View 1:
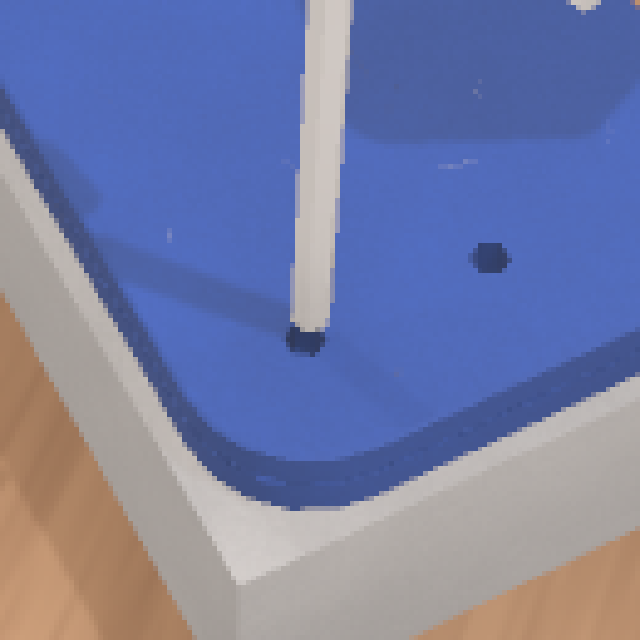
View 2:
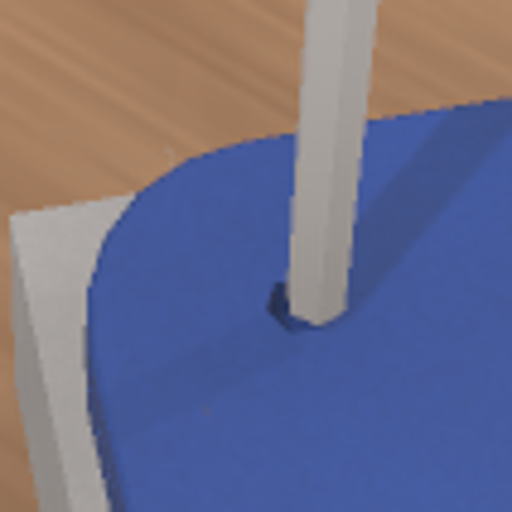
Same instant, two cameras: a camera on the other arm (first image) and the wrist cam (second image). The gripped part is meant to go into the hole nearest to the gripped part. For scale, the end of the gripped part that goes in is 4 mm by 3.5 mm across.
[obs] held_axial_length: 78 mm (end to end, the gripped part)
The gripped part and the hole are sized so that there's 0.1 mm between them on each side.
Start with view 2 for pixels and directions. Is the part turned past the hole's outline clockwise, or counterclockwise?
counterclockwise

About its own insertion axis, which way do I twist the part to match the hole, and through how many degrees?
Clockwise, through 19 degrees.

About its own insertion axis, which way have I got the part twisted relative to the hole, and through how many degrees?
Counterclockwise, through 19 degrees.

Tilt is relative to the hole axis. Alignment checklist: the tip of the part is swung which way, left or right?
right

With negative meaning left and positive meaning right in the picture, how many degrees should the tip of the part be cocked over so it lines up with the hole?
-3°

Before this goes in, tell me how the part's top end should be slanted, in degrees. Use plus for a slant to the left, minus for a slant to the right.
-3°

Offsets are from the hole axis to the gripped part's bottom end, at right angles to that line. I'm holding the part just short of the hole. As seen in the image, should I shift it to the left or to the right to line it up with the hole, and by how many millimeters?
To the left, 1.1 mm

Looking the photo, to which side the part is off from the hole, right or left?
Right

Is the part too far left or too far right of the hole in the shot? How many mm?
Right, 1.1 mm
